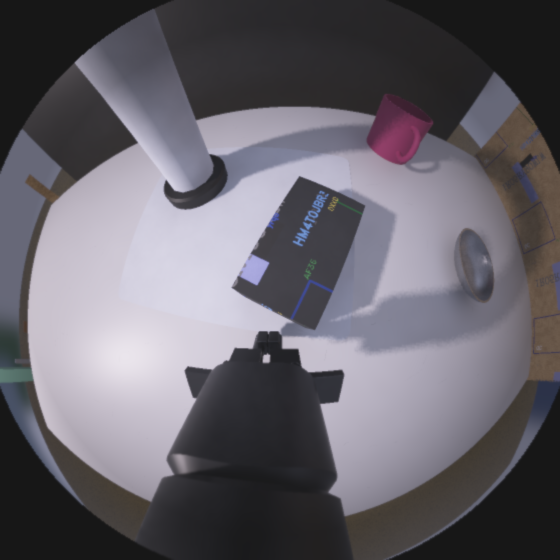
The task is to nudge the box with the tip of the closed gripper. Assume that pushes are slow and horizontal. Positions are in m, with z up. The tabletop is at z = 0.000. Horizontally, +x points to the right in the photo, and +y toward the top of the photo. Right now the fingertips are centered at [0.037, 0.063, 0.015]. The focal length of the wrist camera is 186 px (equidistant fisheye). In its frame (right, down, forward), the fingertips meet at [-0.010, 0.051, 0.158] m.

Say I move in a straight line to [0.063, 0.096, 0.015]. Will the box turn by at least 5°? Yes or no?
Yes
